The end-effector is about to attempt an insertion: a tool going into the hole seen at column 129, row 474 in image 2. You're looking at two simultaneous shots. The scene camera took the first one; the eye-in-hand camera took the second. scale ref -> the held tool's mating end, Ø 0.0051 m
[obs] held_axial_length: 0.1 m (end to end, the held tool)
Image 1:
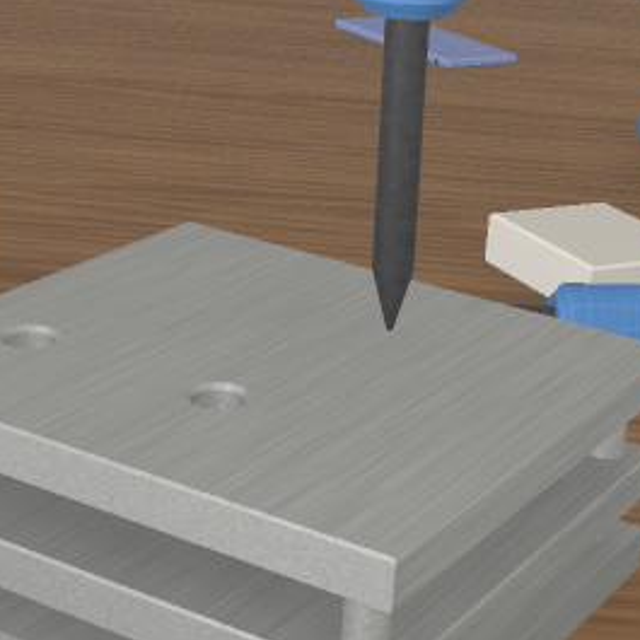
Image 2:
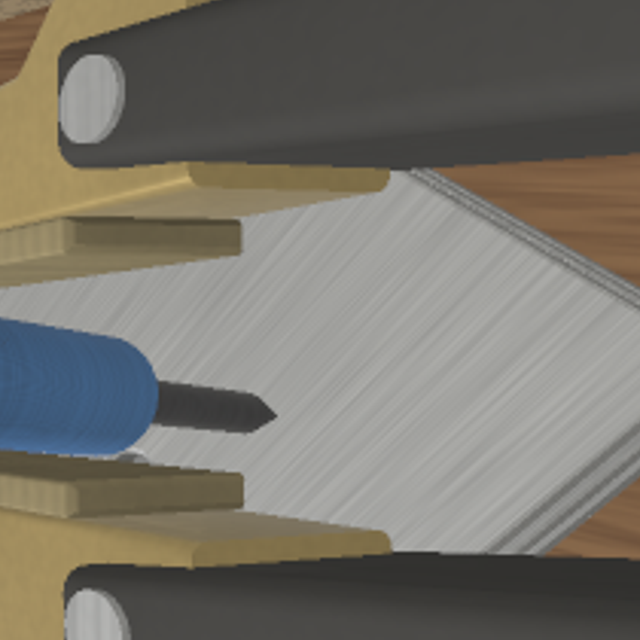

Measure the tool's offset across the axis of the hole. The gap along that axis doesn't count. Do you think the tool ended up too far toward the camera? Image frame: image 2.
Yes
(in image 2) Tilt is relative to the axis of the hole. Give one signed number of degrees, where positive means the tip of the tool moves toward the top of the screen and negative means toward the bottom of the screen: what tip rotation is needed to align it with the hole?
3
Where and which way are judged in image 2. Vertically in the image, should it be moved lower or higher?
Lower
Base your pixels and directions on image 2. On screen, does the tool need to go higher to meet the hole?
No
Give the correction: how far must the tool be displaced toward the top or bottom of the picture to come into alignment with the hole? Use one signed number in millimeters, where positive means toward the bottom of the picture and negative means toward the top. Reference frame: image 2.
+7.4 mm
